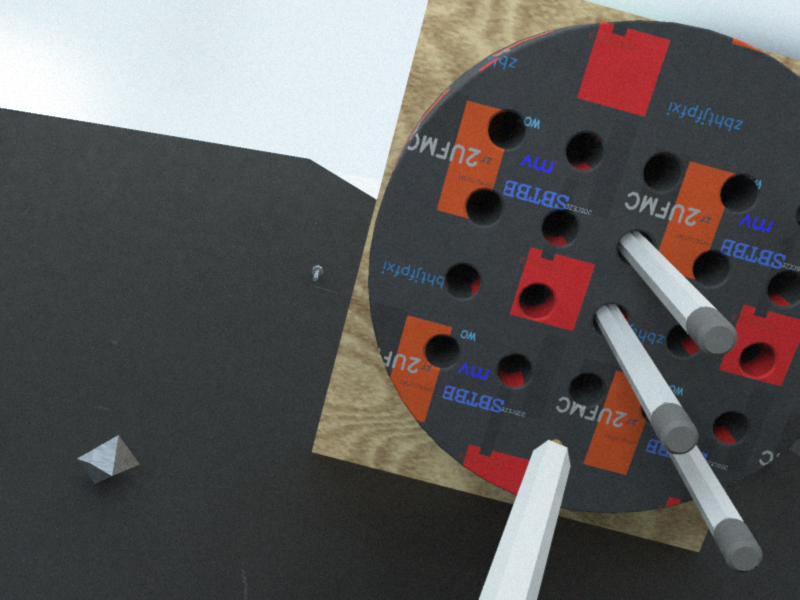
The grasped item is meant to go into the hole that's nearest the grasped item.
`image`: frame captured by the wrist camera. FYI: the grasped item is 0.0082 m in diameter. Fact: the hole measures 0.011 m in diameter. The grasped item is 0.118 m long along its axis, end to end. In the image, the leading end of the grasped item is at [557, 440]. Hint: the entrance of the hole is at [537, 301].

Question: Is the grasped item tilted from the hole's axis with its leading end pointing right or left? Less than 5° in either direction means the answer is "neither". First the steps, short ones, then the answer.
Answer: Leading end at [557, 440]
50 mm back along its center line: [524, 547]
If it were straight, that would be at [593, 568]
The difference has a component of 59.4 px left
At about 5.98 px/mm, that's 59.4 / 5.98 = 9.9 mm
Its tail end leans asin(9.9 / 50) = 11° that way, so its leading end points right
Answer: right

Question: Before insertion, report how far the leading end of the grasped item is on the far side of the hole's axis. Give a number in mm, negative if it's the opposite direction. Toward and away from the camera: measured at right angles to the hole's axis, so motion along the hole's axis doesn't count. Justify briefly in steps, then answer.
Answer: Leading end at [557, 440], hole at [537, 301]
Gap along the axis ≈ 84.9 mm
Pushed straight in, it lands at [524, 323]
Its miss has a component of 17.1 px away from the camera
Scale that way ≈ 3.09 px/mm
Offset = 17.1 / 3.09 = 5.5 mm
Answer: 5.5

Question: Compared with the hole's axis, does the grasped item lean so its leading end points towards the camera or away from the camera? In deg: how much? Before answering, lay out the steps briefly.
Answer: Leading end at [557, 440]
50 mm back along its center line: [524, 547]
If it were straight, that would be at [593, 568]
The difference has a component of 33.4 px towards the camera
At about 5.29 px/mm, that's 33.4 / 5.29 = 6.3 mm
Its tail end leans asin(6.3 / 50) = 7° that way, so its leading end points away from the camera
Answer: 7° away

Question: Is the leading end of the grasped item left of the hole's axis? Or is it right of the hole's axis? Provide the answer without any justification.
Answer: left
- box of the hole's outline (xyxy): [519, 284, 554, 318]
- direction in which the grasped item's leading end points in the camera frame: [0.27, -0.21, 0.94]
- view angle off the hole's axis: 17°
